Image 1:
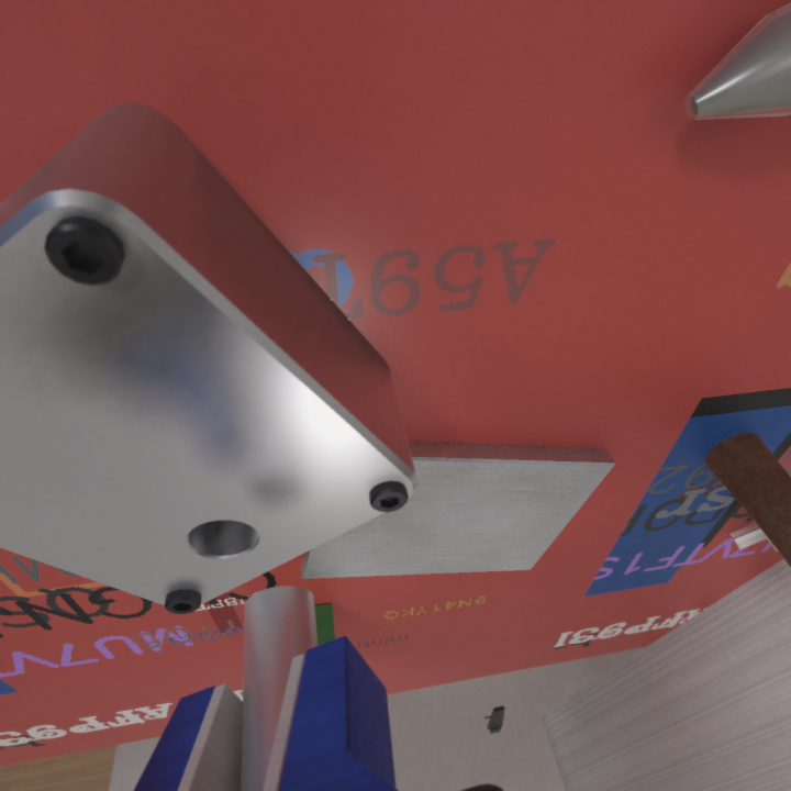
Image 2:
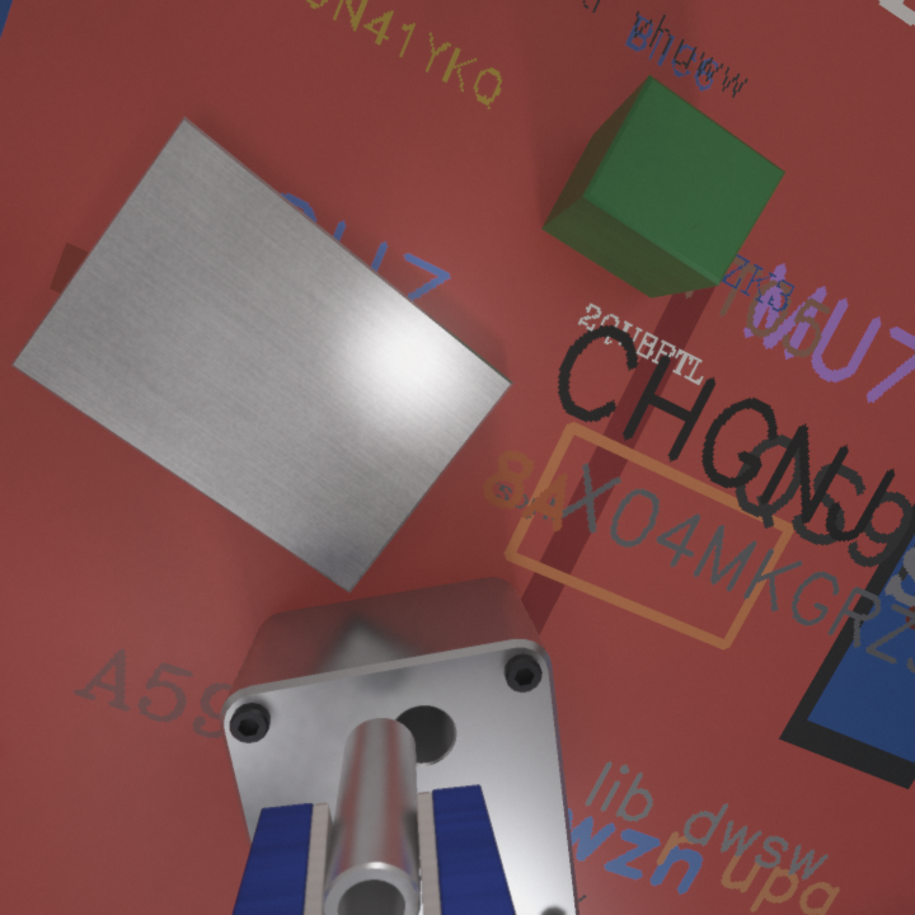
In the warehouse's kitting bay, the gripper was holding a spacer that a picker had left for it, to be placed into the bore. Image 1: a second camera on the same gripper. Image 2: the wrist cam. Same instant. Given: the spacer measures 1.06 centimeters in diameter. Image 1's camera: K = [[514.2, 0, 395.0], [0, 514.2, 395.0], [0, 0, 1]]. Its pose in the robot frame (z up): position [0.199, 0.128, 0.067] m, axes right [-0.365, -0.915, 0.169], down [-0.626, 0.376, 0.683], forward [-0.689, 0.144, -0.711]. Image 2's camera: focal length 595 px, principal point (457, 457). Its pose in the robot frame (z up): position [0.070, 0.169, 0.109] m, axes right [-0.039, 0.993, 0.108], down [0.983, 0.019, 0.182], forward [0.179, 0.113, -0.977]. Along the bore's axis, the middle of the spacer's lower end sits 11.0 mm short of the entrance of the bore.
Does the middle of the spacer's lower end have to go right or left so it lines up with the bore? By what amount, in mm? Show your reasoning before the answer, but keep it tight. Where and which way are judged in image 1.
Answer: Leading end at (279, 602), bore at (223, 540)
Gap along the axis ≈ 11.0 mm
Pushed straight in, it lands at (279, 540)
Its miss has a component of 55.9 px right
Scale that way ≈ 6.15 px/mm
Offset = 55.9 / 6.15 = 9.1 mm
So: 9.1 mm left

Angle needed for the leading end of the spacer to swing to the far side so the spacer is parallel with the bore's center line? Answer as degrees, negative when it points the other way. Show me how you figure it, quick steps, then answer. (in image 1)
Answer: If it were straight, the spacer would be seen about 65° from end-on
It's seen about 65° from end-on
Its back end leans 65 - 65 = 0°
So: 0

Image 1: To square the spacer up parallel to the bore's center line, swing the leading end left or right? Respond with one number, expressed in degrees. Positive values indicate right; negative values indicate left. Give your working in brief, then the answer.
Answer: Leading end at (279, 602)
10 mm back along its center line: (281, 670)
If it were straight, that would be at (280, 670)
The difference has a component of 1.4 px right
At about 7.2 px/mm, that's 1.4 / 7.2 = 0.2 mm
Its back end leans asin(0.2 / 10) = 1° that way, so its leading end points left
So: 1

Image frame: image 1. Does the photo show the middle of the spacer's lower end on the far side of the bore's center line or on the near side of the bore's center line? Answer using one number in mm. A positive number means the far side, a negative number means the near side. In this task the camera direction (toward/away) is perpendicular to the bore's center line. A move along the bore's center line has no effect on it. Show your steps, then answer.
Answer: Image 1: leading end at (279, 602), bore at (223, 540)
Image 2: leading end at (380, 750), bore at (422, 736)
Let g be the gap along the axis, d the offset away from image 1's camera, and s the offset to the right in image 1
s ≈ 9.1 mm
In image 1 it looks 9.5 mm out along the axis: 0.85 g + 0.53 d - 0.03 s = 9.5
In image 2 it looks 1.2 mm out along the axis: 0.58 g - 0.63 d - 0.51 s = 1.2
Solving: g = 11.0 mm, d = 0.8 mm
So: 0.8
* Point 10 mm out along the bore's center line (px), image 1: (218, 598)
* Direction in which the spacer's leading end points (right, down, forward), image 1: [-0.19, -0.68, 0.70]
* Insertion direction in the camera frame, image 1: [-0.17, -0.68, 0.71]
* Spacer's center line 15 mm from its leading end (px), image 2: (375, 828)
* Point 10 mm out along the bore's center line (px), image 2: (426, 777)
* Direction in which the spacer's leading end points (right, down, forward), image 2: [-0.09, -0.17, 0.98]
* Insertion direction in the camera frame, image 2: [-0.11, -0.18, 0.98]
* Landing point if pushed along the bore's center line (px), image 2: (381, 706)
